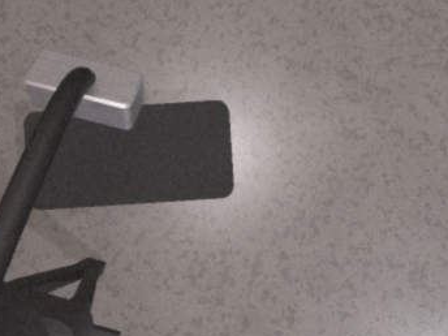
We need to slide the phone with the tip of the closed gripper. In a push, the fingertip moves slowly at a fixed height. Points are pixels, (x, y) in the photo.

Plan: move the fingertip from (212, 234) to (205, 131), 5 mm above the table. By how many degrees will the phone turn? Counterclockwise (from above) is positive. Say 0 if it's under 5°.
30
